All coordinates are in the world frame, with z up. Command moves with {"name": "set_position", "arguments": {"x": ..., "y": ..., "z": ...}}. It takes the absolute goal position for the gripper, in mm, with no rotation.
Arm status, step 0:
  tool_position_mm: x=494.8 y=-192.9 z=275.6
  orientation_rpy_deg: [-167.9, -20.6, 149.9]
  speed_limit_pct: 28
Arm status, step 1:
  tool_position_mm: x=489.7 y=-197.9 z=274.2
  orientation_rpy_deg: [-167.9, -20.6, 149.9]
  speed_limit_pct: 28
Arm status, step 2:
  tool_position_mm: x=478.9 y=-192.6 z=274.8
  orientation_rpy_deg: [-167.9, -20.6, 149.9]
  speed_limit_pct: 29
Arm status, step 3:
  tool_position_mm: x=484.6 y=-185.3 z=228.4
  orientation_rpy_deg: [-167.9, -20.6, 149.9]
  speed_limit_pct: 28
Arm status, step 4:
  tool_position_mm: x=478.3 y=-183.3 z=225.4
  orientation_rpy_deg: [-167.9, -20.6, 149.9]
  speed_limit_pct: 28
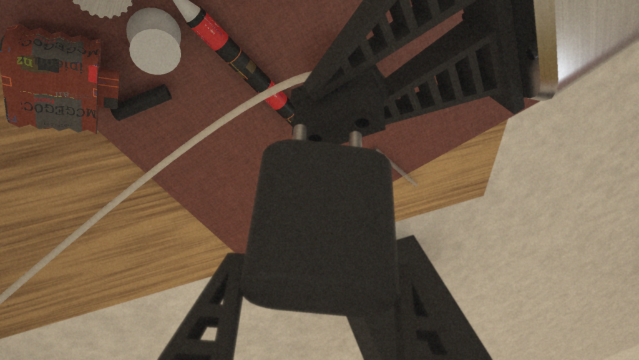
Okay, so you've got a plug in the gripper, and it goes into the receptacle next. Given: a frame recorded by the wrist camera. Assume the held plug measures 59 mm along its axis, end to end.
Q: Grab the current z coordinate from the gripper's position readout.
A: 225.4
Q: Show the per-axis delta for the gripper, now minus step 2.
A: x=-0.6 y=9.3 z=-49.4
